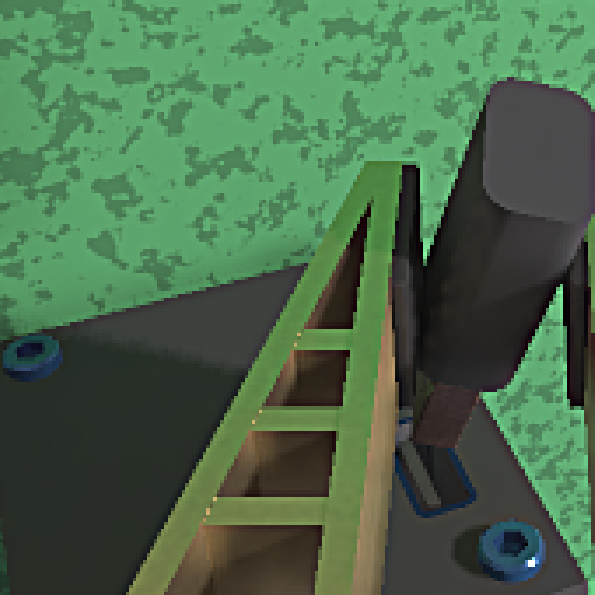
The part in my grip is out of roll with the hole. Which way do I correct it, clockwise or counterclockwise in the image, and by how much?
Counterclockwise, by 23°.

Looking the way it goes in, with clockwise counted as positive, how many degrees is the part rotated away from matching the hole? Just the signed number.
+23

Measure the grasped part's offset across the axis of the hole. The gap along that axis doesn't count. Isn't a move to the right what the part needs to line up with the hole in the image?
No

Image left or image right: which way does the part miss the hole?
Image right

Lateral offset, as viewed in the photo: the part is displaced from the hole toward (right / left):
Right

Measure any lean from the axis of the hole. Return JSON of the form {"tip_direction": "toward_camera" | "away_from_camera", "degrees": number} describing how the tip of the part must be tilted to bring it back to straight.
{"tip_direction": "toward_camera", "degrees": 16}

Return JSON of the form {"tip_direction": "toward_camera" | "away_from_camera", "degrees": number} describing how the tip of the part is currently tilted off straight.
{"tip_direction": "away_from_camera", "degrees": 16}

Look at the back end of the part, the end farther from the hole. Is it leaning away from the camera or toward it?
Toward it

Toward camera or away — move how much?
1.1 mm away from the camera.

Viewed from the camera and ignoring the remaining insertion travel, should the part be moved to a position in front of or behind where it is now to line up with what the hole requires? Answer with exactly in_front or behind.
behind

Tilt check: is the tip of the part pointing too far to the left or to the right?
left

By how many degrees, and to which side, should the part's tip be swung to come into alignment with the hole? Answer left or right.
15 degrees, right
